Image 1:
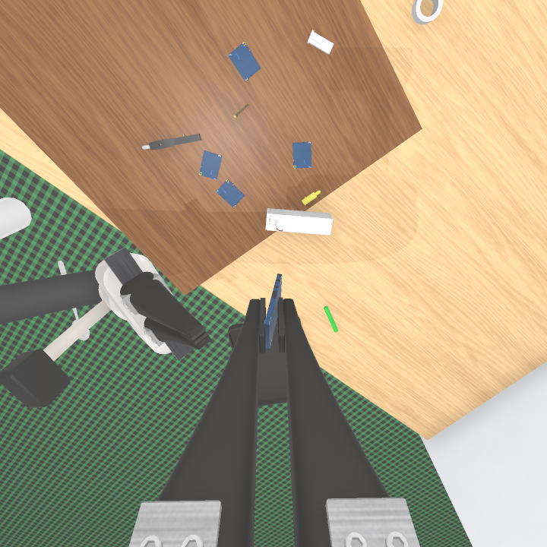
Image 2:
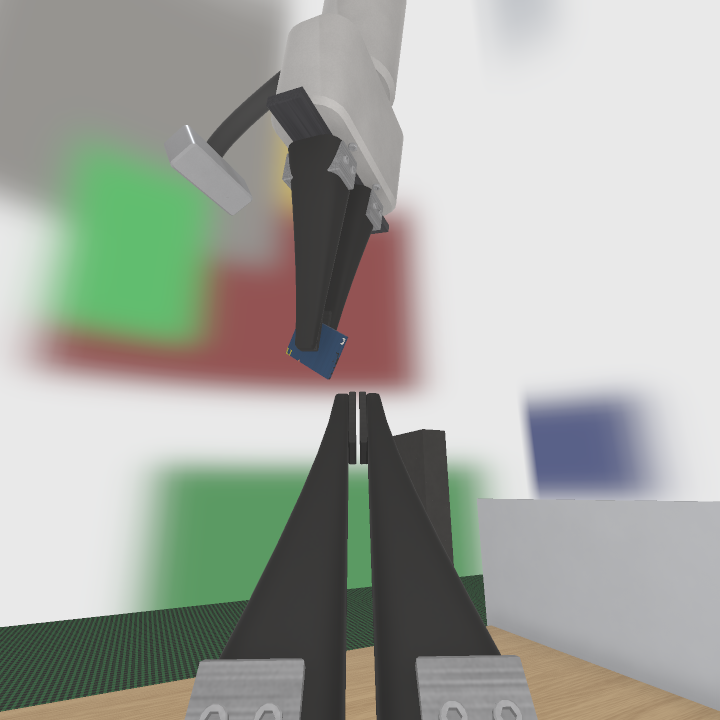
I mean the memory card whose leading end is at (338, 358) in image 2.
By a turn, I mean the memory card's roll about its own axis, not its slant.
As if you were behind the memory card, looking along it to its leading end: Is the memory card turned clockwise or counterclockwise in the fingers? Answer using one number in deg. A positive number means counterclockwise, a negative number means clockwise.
-14

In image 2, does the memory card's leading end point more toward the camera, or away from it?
Toward

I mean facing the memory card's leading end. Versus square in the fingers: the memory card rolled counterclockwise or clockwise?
Counterclockwise

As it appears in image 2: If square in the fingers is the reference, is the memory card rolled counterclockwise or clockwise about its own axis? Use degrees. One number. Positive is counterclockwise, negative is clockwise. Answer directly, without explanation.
14
